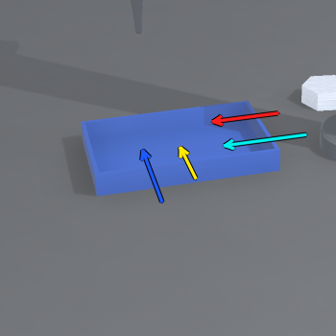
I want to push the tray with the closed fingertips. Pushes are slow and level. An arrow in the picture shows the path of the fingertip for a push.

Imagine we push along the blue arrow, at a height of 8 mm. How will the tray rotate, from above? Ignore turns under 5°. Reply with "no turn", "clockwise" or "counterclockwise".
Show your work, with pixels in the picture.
The push goes from (161, 201) to (142, 150).
In the picture, it goes mostly up.
The center of mass is at (177, 149).
The push's line passes left of the center of mass.
Pushing up, left of the center of mass, turns it clockwise.
Answer: clockwise
